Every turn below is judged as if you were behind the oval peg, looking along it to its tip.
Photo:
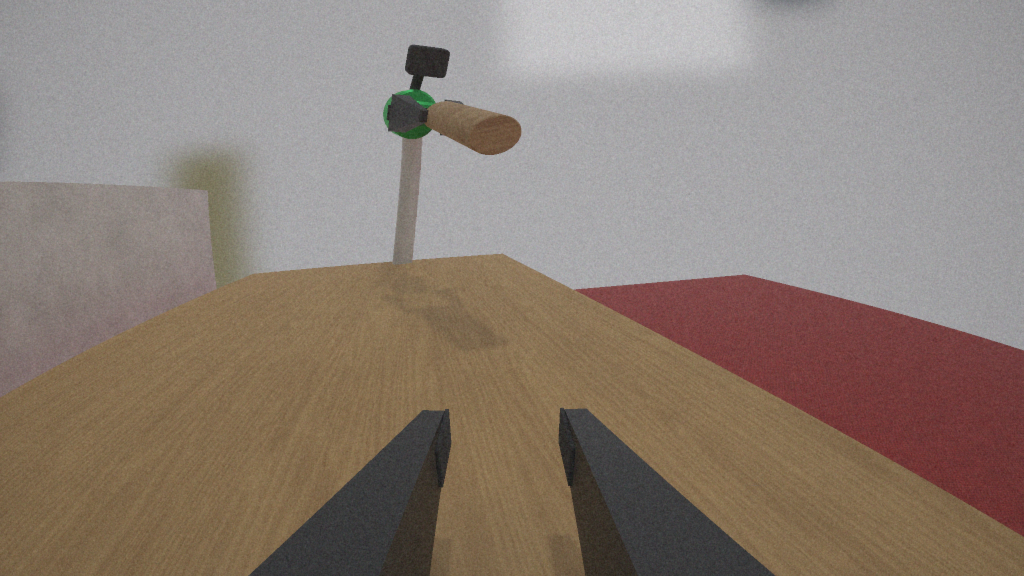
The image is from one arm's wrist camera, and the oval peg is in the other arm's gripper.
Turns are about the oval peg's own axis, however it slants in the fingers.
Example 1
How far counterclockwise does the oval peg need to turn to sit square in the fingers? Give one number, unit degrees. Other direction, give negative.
19
